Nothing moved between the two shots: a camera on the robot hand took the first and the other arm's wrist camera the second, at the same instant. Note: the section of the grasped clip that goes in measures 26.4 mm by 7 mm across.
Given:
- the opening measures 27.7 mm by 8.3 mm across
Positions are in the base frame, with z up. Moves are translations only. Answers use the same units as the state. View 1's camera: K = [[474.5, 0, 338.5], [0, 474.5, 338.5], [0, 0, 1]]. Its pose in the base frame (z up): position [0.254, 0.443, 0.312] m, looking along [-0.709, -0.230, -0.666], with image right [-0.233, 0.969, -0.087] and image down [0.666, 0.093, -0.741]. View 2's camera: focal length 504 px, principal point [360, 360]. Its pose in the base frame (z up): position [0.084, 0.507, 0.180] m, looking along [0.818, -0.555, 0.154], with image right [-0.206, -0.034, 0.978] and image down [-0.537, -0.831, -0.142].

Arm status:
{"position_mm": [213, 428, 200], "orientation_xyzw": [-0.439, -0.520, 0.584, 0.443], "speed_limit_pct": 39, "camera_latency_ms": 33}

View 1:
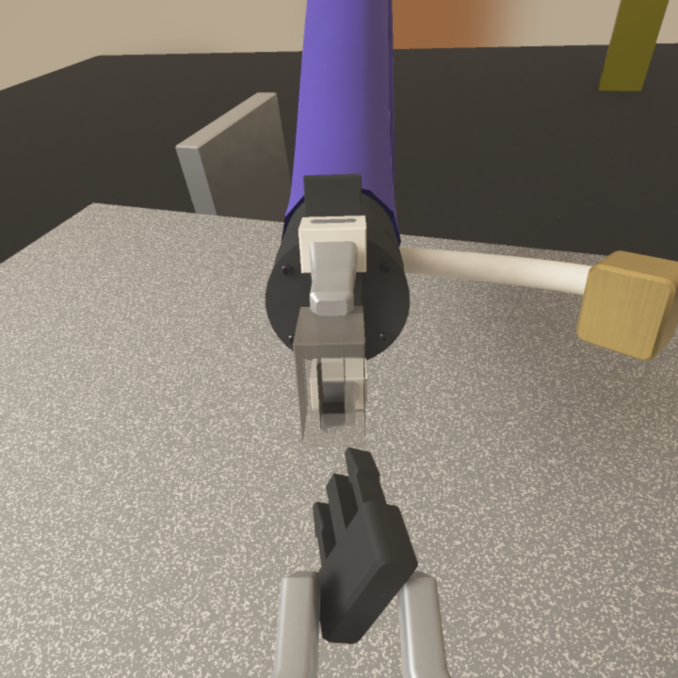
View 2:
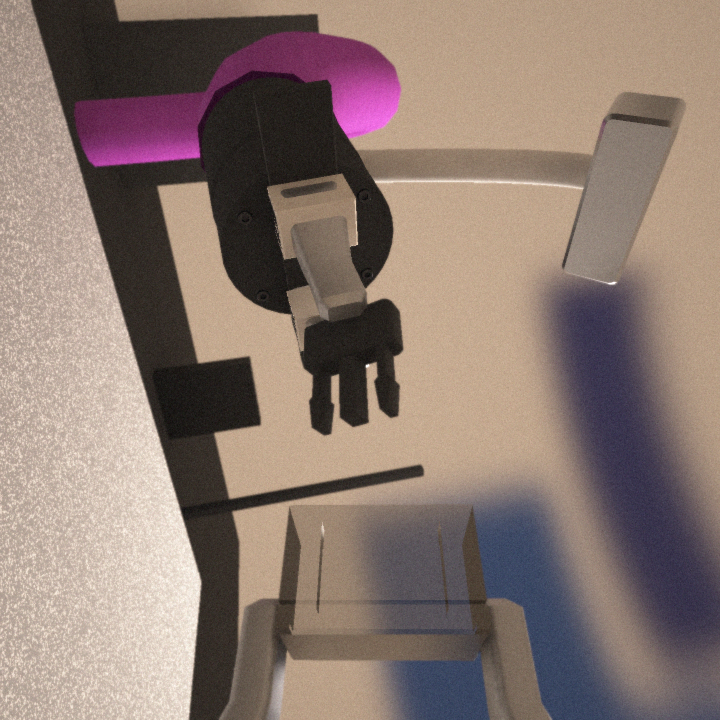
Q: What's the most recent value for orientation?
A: [-0.439, -0.520, 0.584, 0.443]
